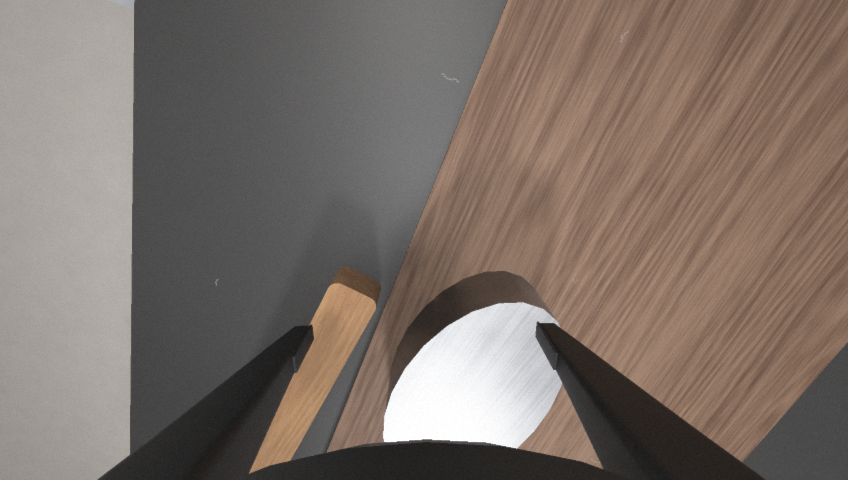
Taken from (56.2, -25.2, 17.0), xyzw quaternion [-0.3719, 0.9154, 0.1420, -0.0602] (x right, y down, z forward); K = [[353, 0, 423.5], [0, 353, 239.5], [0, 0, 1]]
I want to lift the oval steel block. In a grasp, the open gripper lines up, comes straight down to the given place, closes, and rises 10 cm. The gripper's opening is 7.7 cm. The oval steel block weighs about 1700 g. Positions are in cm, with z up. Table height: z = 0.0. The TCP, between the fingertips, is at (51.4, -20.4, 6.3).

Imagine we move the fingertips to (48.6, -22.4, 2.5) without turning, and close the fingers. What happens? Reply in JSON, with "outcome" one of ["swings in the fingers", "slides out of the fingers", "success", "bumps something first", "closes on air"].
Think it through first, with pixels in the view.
Open fingertips: (413, 296) and (583, 294)
Their height above the table: 2.5 cm
Way in: clear.
The fingers overlap it by 0.9 cm from their tips.
They meet a corner or a slope.
That's too steep for friction to hold.
Answer: {"outcome": "slides out of the fingers"}
